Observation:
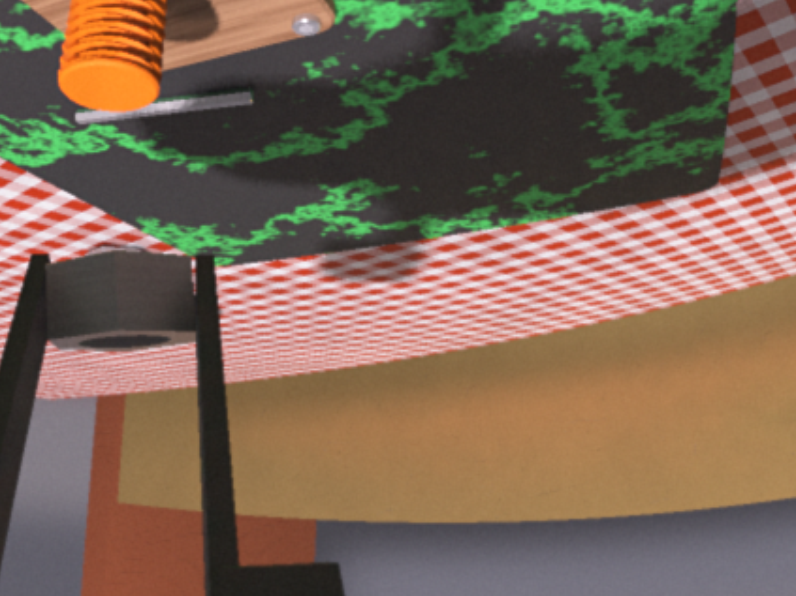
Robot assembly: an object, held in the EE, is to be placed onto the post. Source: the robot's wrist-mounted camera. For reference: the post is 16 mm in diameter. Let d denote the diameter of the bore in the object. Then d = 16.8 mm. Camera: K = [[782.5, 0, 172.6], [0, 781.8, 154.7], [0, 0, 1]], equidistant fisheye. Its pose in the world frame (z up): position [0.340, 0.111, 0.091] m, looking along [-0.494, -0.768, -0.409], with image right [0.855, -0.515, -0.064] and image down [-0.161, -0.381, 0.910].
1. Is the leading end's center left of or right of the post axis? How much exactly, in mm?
5.0 mm right
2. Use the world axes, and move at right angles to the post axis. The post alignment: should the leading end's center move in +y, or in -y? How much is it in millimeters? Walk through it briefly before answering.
Move right ≈ -5.0 mm, along [0.80, -0.60, 0.00]
Move away from the camera ≈ -34.7 mm, along [-0.60, -0.80, 0.00]
y: -5.0 × -0.6 + -34.7 × -0.8 = 30.8 mm
So: 30.8 mm +y
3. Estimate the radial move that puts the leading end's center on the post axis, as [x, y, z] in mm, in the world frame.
[17.0, 30.7, 0.0]
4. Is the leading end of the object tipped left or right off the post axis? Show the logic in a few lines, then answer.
Leading end at (120, 268)
10 mm back along its center line: (123, 322)
If it were straight, that would be at (116, 321)
The difference has a component of 7.6 px right
At about 5.55 px/mm, that's 7.6 / 5.55 = 1.4 mm
Its tail end leans asin(1.4 / 10) = 8° that way, so its leading end points left
So: left
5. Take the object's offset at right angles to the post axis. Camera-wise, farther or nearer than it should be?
Farther
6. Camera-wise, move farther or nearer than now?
Nearer
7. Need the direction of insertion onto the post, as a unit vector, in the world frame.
[0.00, 0.00, -1.00]
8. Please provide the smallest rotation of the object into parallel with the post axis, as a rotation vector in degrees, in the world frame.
[-7, -5, 0]
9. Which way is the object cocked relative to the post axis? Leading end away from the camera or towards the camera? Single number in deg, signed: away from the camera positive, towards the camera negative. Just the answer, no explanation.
-2
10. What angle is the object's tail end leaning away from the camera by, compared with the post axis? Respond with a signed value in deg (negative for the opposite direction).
+2
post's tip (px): (108, 89)
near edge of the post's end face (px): (110, 65)
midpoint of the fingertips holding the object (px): (123, 280)
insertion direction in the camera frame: [0.06, -0.91, 0.41]
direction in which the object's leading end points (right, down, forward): [-0.07, -0.93, 0.36]
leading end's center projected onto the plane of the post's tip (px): (129, 178)
